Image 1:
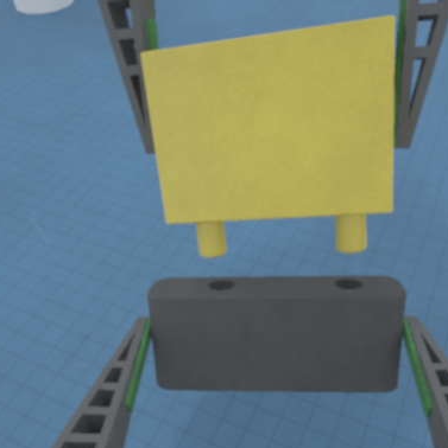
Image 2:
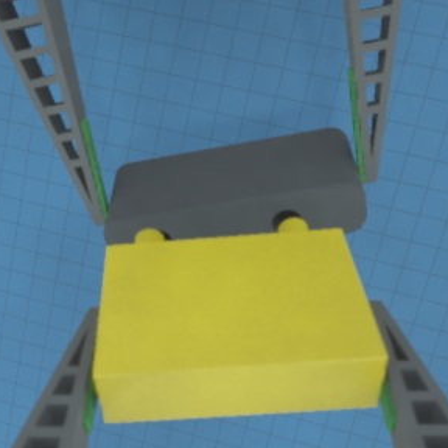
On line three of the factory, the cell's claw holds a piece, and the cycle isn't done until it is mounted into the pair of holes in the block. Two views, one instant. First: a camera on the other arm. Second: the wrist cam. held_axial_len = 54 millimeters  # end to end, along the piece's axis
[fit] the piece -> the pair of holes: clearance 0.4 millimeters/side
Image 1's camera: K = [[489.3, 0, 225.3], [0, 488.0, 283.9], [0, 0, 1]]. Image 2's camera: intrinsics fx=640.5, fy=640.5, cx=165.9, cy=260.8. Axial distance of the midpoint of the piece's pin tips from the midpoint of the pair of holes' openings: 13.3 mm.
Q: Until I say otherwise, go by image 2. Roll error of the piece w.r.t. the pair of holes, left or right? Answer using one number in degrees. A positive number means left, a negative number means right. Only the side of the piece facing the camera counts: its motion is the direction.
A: -8

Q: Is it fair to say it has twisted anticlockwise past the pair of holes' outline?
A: No

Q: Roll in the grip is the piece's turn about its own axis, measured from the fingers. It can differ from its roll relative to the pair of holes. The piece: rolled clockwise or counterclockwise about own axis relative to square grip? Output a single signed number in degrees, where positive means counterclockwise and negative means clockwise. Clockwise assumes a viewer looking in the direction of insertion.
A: 0

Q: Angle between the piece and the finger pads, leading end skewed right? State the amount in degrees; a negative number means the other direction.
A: -4

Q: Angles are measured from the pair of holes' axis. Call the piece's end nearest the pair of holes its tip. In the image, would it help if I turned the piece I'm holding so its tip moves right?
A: Yes

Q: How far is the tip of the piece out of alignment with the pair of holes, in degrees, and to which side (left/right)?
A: 4 degrees, left

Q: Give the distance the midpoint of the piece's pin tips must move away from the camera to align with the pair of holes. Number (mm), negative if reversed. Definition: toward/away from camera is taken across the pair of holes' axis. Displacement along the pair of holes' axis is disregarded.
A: 9.7

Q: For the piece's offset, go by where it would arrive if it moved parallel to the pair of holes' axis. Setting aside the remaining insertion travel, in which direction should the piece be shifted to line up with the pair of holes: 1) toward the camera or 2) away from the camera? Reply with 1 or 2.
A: 2
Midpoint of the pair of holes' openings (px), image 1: (284, 284)
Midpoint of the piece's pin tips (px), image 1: (279, 252)
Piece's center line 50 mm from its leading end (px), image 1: (265, 55)
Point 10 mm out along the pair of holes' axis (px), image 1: (284, 253)
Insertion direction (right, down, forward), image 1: [0.04, 0.93, 0.35]
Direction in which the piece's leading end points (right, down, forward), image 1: [0.11, 0.93, 0.35]
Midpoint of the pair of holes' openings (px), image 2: (221, 232)
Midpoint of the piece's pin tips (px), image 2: (220, 233)
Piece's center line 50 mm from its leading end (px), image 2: (237, 378)
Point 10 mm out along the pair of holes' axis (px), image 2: (221, 253)
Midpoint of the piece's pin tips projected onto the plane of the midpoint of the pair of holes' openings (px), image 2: (220, 205)
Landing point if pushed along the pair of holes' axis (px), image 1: (280, 296)

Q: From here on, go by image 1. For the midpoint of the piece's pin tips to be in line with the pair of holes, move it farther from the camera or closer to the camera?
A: Farther

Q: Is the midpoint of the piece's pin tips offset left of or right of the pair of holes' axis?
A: Left
